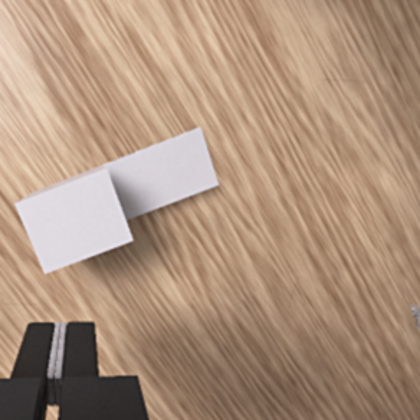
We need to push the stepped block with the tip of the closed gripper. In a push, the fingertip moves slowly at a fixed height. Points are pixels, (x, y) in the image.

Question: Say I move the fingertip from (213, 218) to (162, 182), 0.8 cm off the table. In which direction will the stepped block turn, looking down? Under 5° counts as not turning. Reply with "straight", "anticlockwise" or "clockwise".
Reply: anticlockwise

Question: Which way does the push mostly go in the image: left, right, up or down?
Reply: left
